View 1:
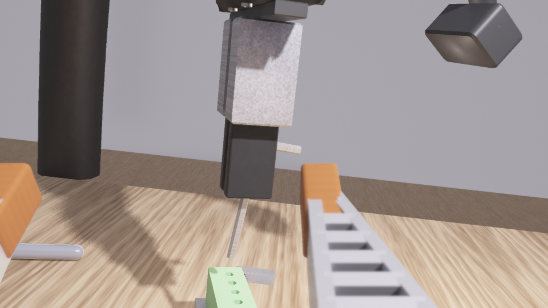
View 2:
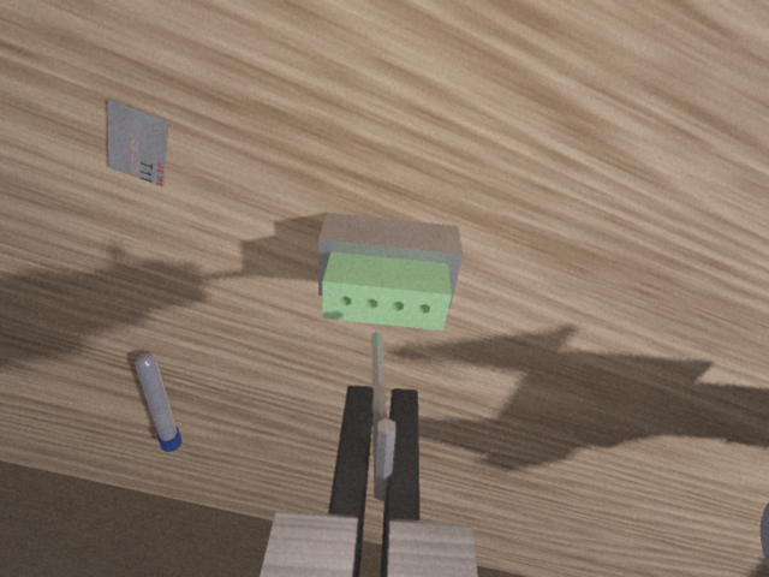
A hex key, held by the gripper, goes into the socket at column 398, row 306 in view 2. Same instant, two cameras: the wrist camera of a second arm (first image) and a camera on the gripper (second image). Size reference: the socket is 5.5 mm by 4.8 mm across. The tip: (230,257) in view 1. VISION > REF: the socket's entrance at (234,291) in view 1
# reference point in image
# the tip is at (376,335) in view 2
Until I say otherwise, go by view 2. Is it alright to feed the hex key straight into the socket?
No. Swing the hex key's back end 5° to the left and 7° away from the viewer, pivoting on its tip. Turn it 2° clockwise, as seen from its back end. Move the hex key 7.9 mm to the right and 2.2 mm toward the viewer. Then guide it straight in.
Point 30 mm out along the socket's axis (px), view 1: (239,239)
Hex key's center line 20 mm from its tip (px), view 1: (238,224)
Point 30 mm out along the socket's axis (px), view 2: (396,358)
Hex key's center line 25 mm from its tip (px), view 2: (378,379)
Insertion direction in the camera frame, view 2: [0.05, -0.61, 0.79]
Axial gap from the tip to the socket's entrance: 16.3 mm
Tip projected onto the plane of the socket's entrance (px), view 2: (379,309)
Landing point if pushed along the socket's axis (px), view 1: (228,285)

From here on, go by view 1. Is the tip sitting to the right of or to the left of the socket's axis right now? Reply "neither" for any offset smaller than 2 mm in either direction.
Left

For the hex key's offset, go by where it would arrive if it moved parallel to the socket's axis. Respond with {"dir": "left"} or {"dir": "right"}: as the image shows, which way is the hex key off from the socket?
{"dir": "left"}
